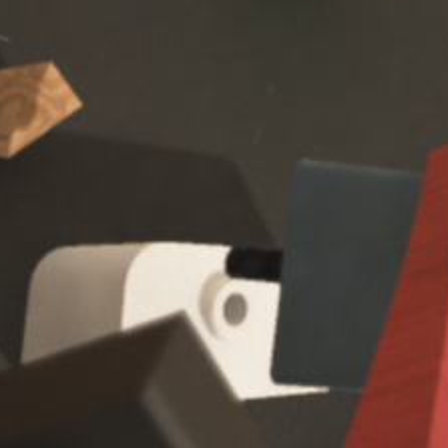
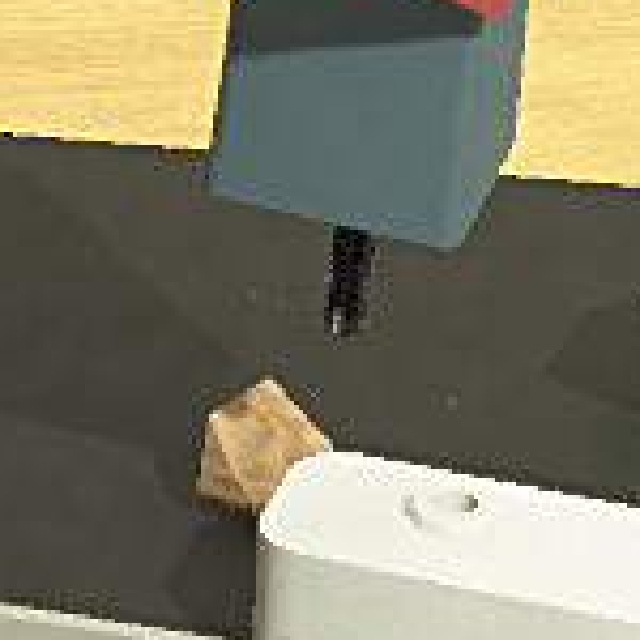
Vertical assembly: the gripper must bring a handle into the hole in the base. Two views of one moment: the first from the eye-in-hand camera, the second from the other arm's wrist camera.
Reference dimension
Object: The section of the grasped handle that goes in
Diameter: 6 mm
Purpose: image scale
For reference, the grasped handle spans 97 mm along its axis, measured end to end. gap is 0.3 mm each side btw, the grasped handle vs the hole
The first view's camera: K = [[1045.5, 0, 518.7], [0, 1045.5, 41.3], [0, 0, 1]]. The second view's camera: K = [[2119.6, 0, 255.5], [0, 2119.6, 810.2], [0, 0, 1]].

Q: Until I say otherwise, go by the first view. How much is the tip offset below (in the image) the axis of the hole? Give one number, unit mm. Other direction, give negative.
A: -8.4
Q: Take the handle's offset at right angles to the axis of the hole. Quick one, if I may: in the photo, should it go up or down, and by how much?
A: Down, 8.4 mm
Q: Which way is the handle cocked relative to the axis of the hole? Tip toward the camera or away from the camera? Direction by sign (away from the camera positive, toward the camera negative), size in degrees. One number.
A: -4
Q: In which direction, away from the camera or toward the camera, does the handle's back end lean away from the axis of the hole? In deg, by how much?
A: 4 deg away
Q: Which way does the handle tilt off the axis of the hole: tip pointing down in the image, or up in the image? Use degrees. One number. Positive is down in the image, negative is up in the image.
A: -5
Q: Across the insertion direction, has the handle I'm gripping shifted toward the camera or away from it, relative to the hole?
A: It has shifted toward the camera.
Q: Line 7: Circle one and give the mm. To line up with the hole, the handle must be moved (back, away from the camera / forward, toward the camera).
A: Back, away from the camera, 19.0 mm
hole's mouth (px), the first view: (235, 309)
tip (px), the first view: (234, 262)
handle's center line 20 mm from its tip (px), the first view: (328, 270)
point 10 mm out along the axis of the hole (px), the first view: (273, 309)
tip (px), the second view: (343, 326)
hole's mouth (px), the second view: (453, 501)
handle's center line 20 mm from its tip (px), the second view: (360, 190)
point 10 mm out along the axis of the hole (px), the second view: (461, 435)
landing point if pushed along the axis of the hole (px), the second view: (334, 449)
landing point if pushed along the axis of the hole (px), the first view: (160, 264)
